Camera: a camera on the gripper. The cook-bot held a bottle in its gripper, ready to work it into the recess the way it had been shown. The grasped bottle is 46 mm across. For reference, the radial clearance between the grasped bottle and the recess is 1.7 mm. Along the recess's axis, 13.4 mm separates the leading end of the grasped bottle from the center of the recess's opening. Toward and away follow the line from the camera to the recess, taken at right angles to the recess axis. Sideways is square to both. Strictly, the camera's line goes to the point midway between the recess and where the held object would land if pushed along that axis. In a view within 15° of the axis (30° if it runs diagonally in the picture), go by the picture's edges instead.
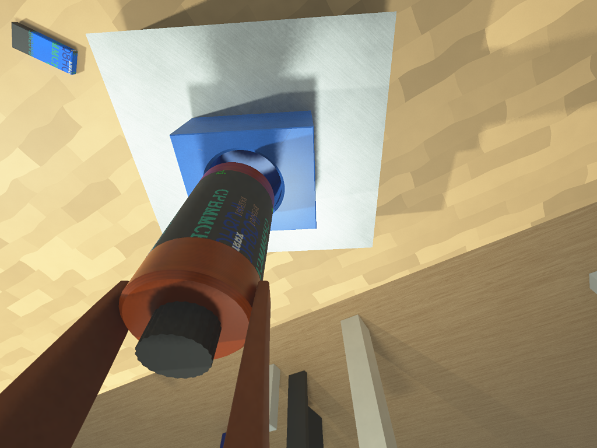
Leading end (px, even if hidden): [237, 196]
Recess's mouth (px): [243, 187]
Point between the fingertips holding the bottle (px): [198, 290]
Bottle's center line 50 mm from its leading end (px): [217, 246]
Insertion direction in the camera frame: [0.00, -0.54, 0.84]
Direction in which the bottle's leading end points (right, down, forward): [0.00, -0.54, 0.84]
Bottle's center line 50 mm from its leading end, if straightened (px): [217, 246]
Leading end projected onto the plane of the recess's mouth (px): [240, 187]
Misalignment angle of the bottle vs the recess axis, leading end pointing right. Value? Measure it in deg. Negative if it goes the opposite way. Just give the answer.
0
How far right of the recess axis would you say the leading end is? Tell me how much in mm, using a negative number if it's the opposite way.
-2.0
